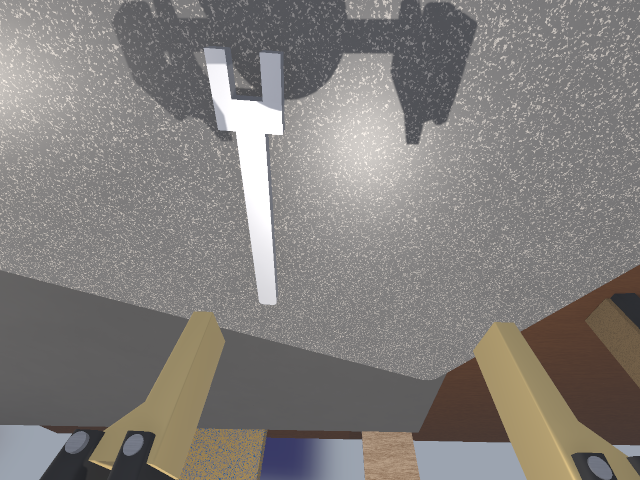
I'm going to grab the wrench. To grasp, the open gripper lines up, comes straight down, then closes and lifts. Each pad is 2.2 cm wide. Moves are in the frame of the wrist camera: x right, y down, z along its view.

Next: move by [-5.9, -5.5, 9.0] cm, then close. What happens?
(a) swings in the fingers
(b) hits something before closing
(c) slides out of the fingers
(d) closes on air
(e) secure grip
d
